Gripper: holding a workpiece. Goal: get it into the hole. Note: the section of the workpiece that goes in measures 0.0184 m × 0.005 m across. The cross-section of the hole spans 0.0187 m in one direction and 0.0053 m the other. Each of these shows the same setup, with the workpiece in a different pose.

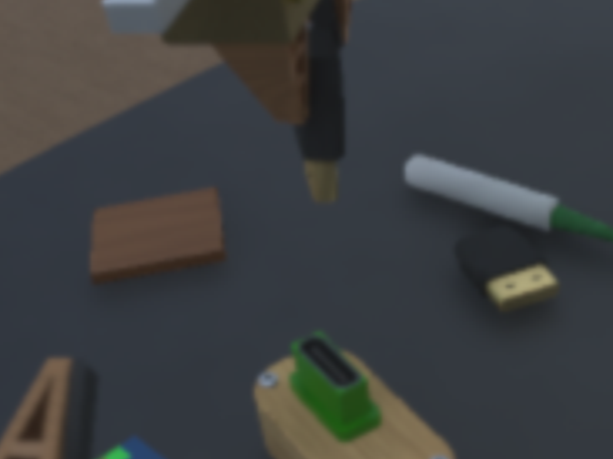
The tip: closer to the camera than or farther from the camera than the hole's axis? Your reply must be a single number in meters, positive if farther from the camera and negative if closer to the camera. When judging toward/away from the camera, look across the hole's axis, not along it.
0.0019

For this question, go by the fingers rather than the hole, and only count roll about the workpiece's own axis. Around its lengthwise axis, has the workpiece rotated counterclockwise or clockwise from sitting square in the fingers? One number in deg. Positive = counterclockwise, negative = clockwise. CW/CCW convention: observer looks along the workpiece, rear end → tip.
26
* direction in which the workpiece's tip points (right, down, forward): [0.00, 0.87, 0.50]

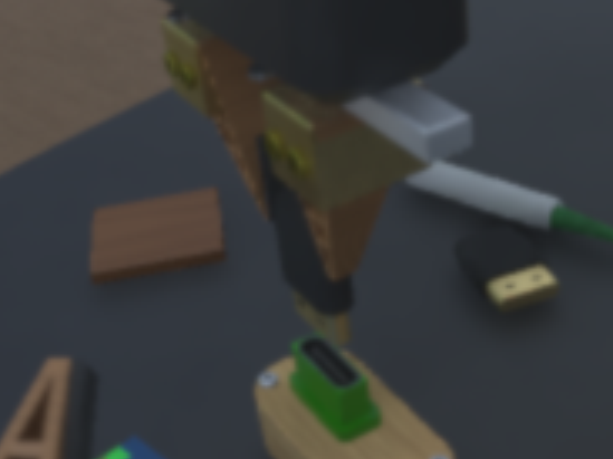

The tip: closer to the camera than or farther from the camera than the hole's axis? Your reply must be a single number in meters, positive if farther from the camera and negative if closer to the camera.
0.0000

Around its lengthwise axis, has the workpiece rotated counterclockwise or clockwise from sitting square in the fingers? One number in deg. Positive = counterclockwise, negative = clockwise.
0
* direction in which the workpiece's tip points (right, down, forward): [0.07, 0.79, 0.61]

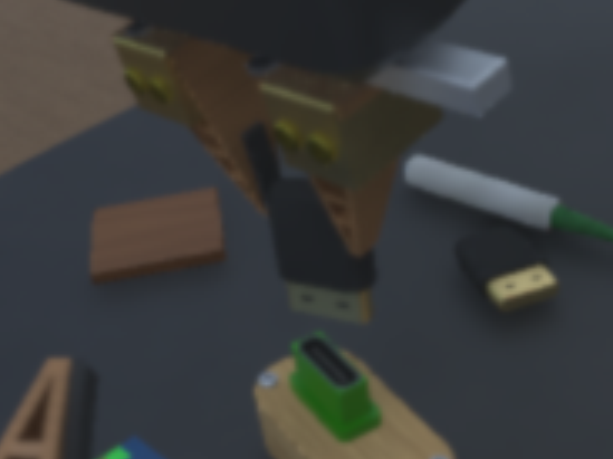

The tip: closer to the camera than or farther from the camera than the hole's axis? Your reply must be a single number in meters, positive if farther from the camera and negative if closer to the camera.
-0.0050

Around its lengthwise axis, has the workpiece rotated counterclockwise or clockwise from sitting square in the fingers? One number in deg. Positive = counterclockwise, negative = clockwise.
21
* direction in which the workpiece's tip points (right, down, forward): [0.07, 0.79, 0.61]

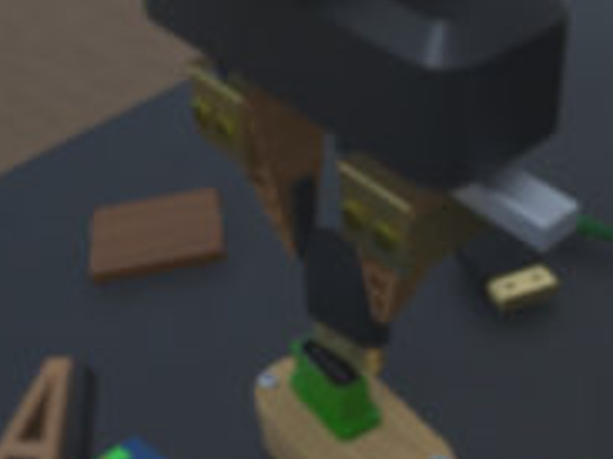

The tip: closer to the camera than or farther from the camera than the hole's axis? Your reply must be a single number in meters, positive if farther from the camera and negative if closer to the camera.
0.0001

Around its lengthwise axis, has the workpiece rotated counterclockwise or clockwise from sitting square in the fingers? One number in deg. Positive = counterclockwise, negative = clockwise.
6
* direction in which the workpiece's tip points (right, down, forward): [-0.01, 0.72, 0.69]

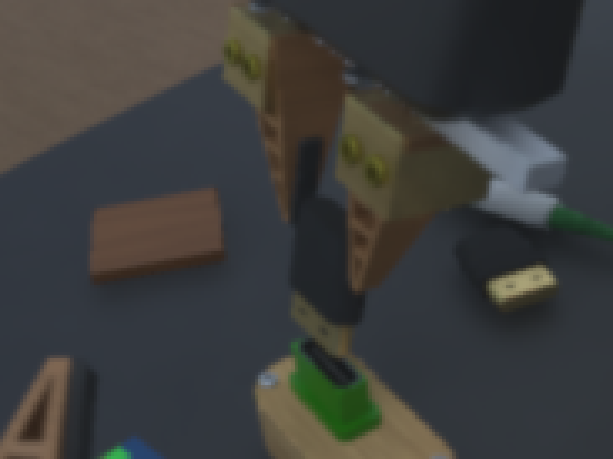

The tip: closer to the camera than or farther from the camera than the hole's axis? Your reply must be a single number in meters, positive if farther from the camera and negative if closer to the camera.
0.0015

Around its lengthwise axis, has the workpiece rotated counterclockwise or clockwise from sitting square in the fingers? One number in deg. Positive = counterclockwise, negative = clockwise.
3
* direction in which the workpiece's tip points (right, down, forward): [-0.16, 0.81, 0.56]

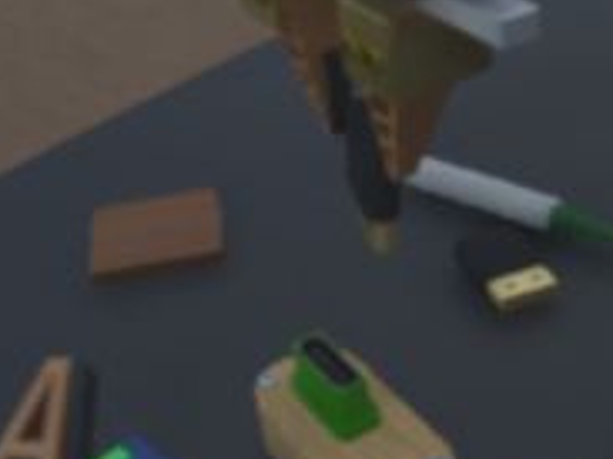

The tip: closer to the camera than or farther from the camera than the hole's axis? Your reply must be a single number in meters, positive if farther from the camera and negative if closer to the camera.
0.0242

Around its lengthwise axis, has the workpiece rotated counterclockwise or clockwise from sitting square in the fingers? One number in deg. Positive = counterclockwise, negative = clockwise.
-18
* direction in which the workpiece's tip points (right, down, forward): [0.00, 0.74, 0.67]

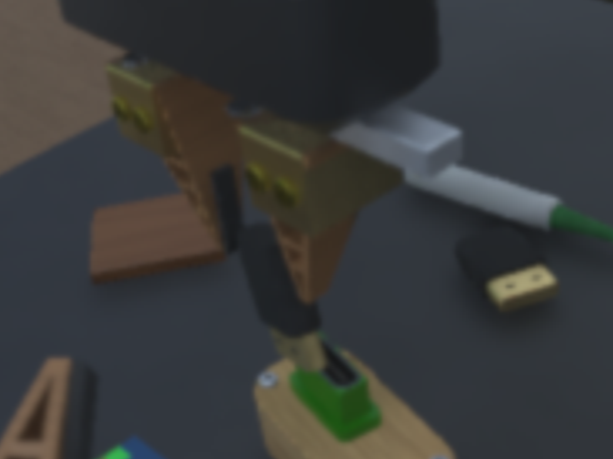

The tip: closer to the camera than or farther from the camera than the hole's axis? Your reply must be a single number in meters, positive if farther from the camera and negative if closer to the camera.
-0.0028

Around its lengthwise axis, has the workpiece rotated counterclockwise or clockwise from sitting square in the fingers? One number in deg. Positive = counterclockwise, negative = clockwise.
-13
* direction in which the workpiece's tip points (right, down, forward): [0.24, 0.90, 0.38]

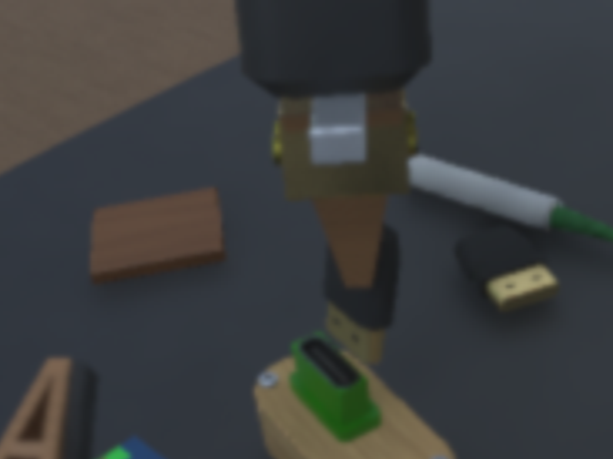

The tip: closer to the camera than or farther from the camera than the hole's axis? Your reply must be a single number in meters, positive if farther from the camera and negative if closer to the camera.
0.0027

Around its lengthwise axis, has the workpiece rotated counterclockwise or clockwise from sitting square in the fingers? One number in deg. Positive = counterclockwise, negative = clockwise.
32
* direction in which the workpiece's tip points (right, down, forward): [-0.11, 0.89, 0.45]
